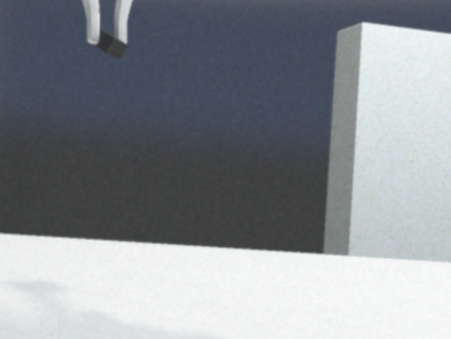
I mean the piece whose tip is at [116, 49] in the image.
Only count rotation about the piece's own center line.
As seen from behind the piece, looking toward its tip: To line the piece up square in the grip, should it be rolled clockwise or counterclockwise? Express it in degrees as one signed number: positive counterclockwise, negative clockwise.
-18
